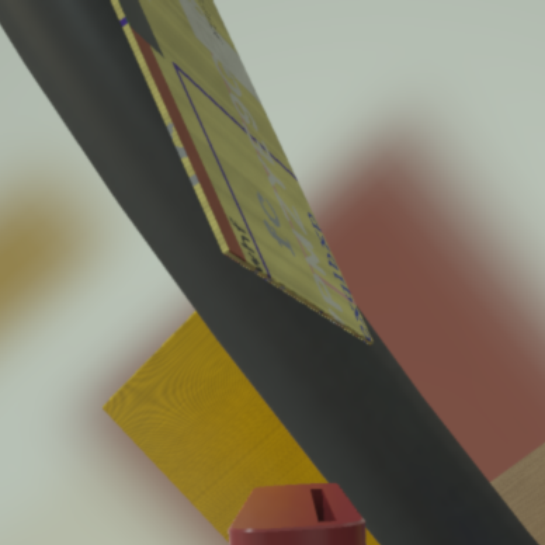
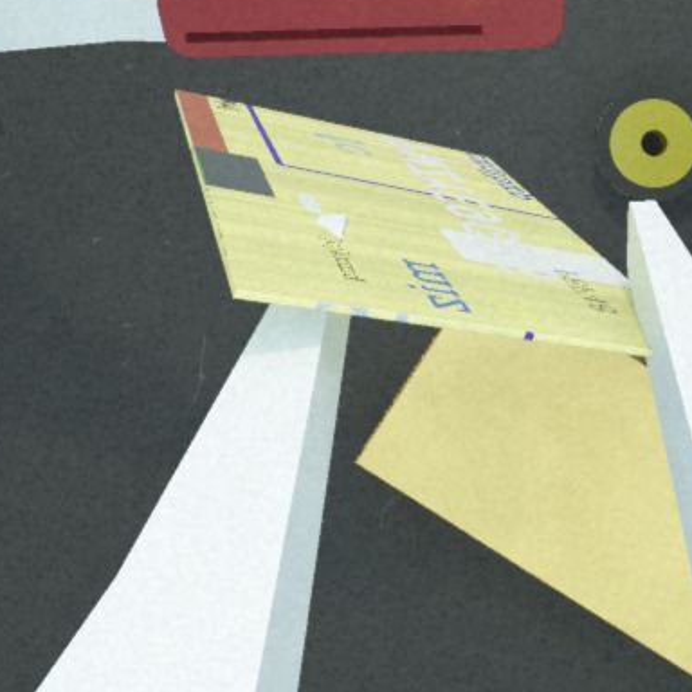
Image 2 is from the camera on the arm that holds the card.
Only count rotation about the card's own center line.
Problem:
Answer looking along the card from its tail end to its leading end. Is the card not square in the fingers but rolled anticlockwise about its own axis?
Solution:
no

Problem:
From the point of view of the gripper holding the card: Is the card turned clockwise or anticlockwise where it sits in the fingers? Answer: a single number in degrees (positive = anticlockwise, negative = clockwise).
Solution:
-19

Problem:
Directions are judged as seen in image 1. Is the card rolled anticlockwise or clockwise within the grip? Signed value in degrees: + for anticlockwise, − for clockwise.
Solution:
19
